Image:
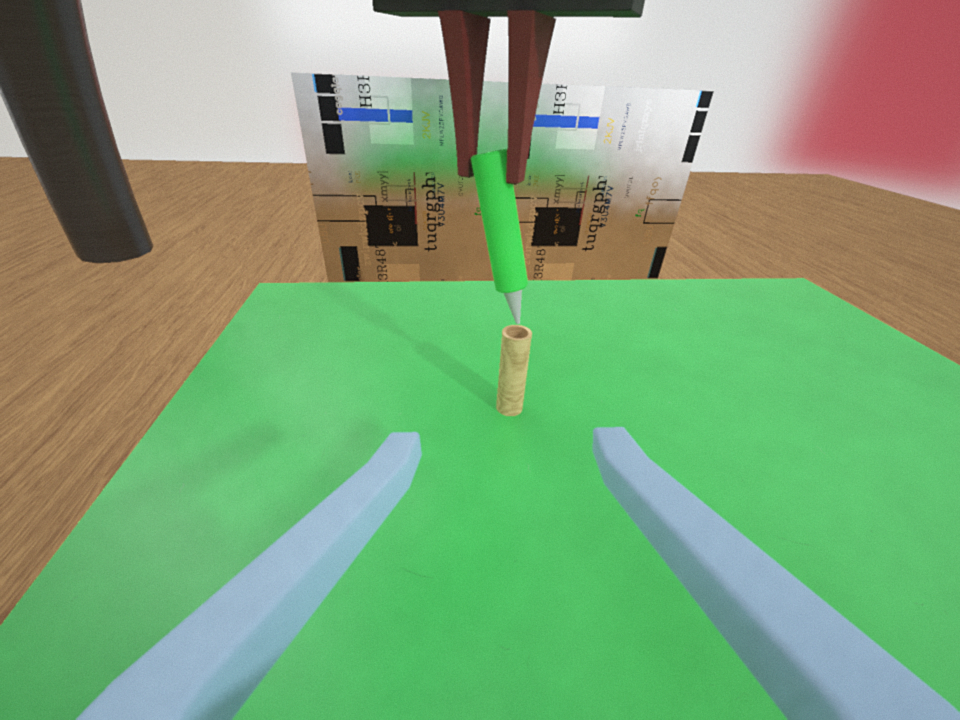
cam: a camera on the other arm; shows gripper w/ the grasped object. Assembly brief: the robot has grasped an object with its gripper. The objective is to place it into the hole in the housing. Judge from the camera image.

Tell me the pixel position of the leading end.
(517, 323)
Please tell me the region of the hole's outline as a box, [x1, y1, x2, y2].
[505, 326, 528, 338]
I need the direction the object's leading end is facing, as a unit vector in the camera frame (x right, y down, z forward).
[0.19, 0.88, 0.44]
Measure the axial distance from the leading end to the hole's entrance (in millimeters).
6.5 mm
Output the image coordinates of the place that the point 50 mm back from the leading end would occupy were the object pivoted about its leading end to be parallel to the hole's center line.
(526, 236)
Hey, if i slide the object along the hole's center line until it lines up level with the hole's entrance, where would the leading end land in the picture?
(516, 333)
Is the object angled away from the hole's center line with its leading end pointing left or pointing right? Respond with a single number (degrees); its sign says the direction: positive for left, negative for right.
-14
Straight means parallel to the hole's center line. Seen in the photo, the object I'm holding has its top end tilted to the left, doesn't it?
Yes
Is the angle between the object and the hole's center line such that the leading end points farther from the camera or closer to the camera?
closer
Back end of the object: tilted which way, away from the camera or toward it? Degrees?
Away from the camera, 7°
